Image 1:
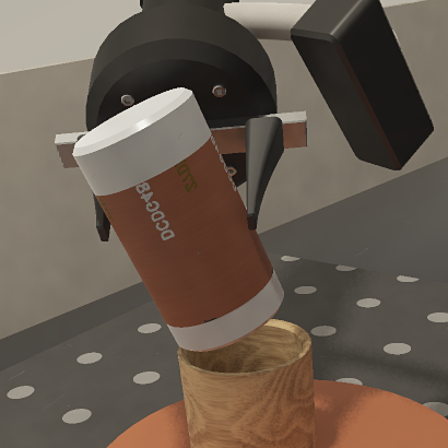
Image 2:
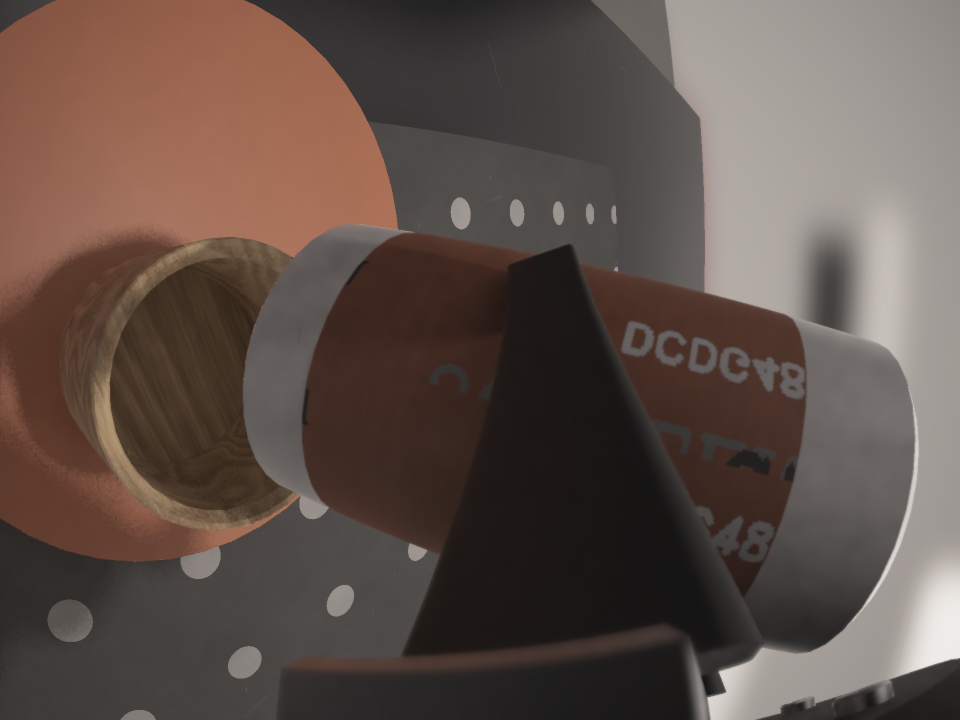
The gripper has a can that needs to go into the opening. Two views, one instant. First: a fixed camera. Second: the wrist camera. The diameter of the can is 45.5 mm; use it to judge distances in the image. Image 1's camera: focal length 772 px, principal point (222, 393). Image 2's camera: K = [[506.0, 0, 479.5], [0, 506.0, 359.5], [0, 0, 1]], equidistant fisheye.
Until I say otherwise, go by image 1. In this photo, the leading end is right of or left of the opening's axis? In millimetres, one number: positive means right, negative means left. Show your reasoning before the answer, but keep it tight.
Leading end at (231, 319), opening at (244, 344)
Gap along the axis ≈ 16.1 mm
Pushed straight in, it lands at (235, 357)
Its miss has a component of 10.1 px left
Scale that way ≈ 2.49 px/mm
Offset = 10.1 / 2.49 = 4.1 mm
So: -4.1
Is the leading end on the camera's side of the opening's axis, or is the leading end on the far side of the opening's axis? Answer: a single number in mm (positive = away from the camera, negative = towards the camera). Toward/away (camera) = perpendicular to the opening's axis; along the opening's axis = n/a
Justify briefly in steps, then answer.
Image 1: leading end at (231, 319), opening at (244, 344)
Image 2: leading end at (331, 358), opening at (236, 389)
Let g be the gap along the axis, d the offset away from image 1's camera, and s the offset to the right in image 1
s ≈ -4.0 mm
In image 1 it looks 10.0 mm out along the axis: 0.91 g + 0.42 d = 10.0
In image 2 it looks -9.8 mm across the axis (down is positive): 0.96 d - 0.27 s = -9.8
Solving: g = 16.2 mm, d = -11.3 mm
So: -11.3
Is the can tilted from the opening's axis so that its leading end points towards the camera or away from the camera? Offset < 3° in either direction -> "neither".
neither
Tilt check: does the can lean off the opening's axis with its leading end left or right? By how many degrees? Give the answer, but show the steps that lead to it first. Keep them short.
Leading end at (231, 319)
50 mm back along its center line: (172, 203)
If it were straight, that would be at (218, 189)
The difference has a component of 46.5 px left
At about 2.81 px/mm, that's 46.5 / 2.81 = 16.5 mm
Its rear end leans asin(16.5 / 50) = 19° that way, so its leading end points right
So: Right, 19°
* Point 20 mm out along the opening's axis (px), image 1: (239, 298)
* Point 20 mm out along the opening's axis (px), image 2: (295, 408)
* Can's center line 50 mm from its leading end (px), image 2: (632, 445)
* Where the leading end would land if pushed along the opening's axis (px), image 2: (281, 349)
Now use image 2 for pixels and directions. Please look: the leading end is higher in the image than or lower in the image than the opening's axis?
Higher
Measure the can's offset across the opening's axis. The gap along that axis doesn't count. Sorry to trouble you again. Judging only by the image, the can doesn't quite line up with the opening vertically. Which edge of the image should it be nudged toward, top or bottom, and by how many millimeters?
Bottom, 9.1 mm
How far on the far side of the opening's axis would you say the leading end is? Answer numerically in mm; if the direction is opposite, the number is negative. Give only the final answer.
7.9
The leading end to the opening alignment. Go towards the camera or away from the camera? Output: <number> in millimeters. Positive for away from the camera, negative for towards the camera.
-7.9
